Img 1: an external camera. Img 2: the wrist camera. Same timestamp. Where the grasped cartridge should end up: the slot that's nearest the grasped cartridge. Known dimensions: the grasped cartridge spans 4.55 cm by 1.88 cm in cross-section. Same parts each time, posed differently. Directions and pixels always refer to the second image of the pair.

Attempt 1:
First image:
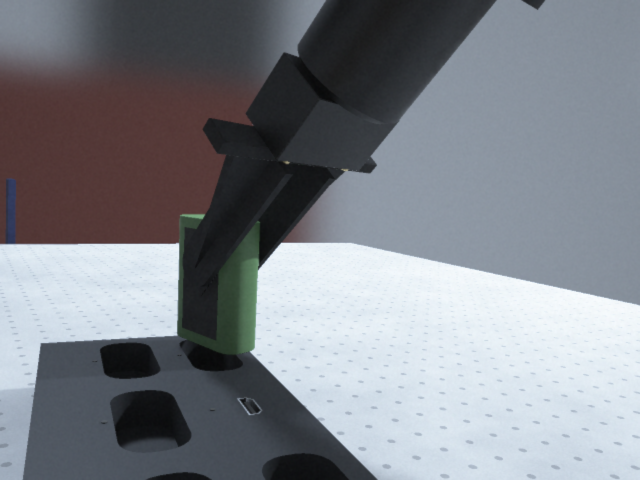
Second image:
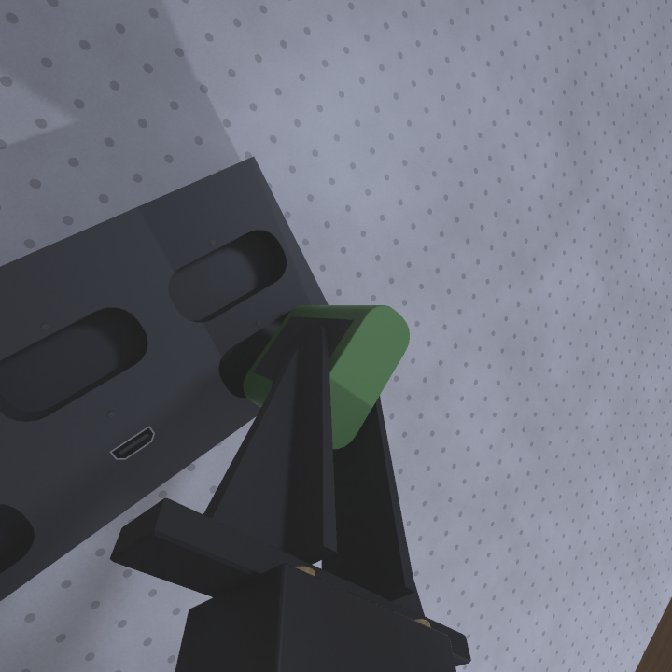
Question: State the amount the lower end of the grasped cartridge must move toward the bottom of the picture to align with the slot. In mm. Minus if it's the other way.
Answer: -1

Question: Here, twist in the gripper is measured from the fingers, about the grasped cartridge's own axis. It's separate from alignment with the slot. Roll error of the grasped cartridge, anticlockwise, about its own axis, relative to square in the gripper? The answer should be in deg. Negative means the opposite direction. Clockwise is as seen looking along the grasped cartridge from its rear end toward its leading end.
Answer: 0

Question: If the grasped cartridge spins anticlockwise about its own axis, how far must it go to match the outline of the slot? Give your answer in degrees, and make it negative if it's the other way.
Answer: -23

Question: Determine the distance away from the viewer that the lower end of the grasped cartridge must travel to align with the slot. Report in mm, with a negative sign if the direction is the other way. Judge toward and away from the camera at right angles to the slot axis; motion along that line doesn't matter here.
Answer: -3
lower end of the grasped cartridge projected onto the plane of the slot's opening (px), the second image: x=280, y=354
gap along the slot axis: 5 mm

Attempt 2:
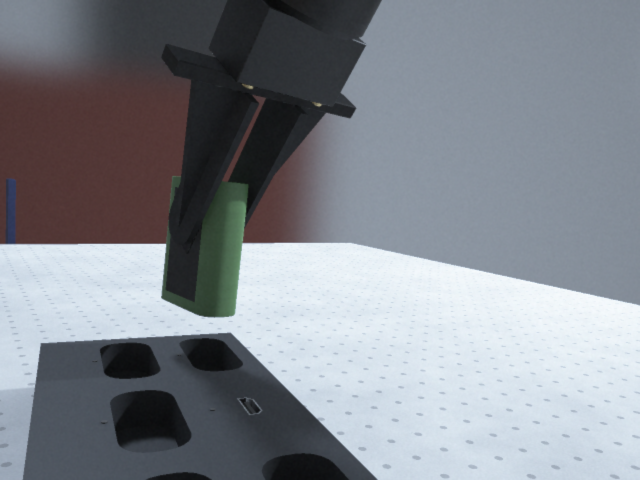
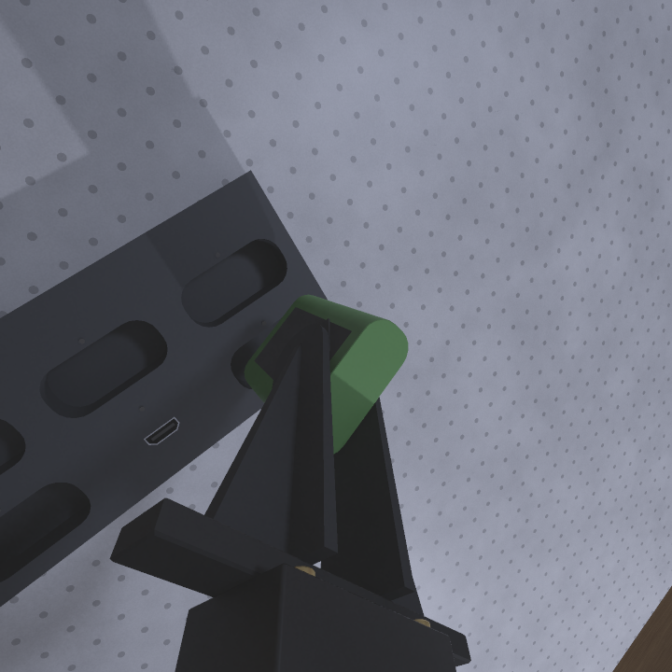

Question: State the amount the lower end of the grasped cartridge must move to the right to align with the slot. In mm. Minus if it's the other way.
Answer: +3

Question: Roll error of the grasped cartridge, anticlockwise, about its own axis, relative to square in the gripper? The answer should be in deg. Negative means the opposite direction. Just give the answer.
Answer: 0

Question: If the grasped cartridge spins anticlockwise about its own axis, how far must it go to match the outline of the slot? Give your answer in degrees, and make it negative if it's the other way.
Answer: -18

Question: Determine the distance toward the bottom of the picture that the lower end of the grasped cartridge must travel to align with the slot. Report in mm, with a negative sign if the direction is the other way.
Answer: +6
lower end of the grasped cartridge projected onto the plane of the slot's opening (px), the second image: x=273, y=334
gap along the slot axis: 23 mm

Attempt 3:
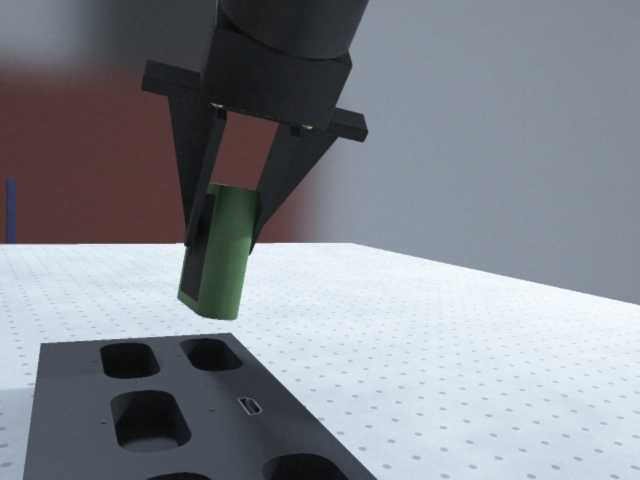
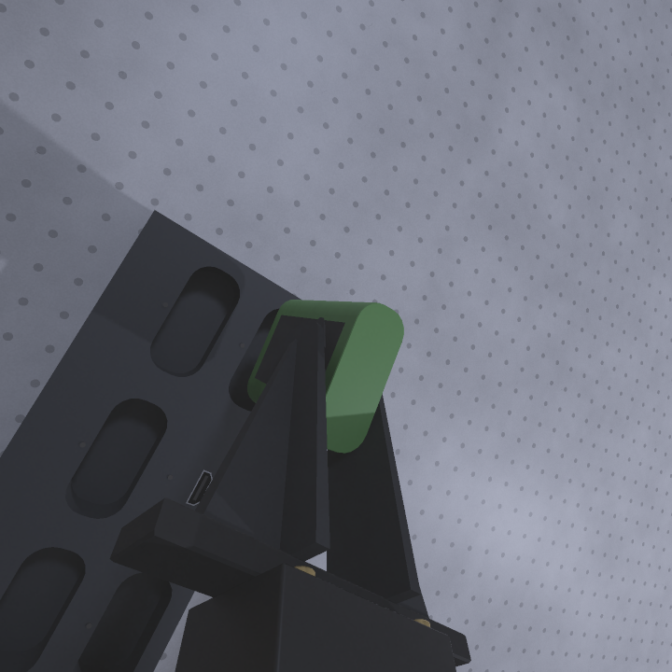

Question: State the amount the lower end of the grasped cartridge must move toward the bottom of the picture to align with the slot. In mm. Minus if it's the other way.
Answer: +4

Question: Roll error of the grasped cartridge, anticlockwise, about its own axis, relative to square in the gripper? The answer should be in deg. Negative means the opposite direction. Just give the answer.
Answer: +13

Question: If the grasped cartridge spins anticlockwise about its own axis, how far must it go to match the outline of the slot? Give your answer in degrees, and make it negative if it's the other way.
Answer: -5
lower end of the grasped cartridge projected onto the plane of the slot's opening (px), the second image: x=270, y=350
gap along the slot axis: 21 mm

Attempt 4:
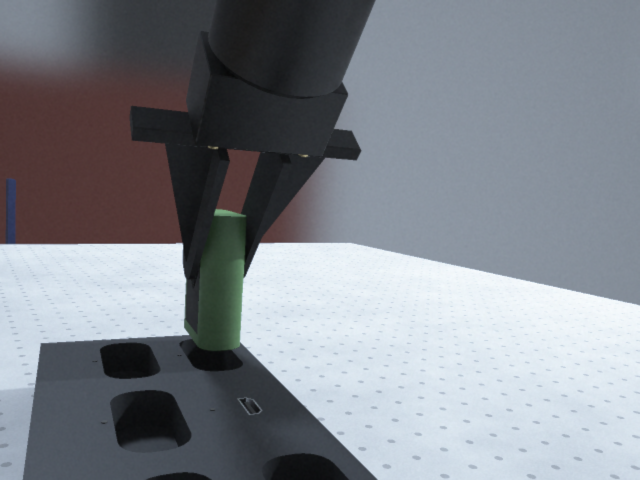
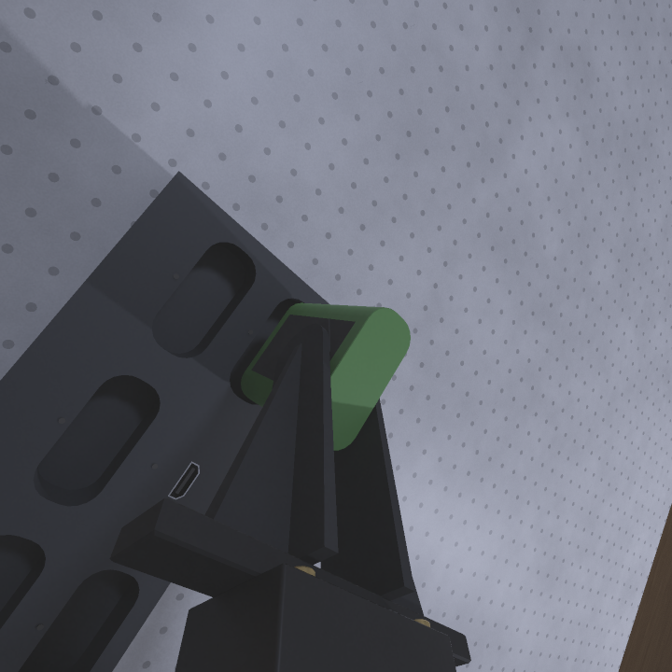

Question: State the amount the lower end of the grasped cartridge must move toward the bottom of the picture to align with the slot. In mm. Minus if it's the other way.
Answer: 0

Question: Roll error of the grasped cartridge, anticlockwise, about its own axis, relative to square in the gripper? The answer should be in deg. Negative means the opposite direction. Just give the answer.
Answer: 0

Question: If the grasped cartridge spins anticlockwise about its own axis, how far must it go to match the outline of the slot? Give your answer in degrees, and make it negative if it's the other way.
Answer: 0

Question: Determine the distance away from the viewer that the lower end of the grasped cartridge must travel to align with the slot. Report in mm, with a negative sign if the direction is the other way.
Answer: 0
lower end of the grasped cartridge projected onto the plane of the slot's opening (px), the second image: x=275, y=350
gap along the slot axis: 8 mm
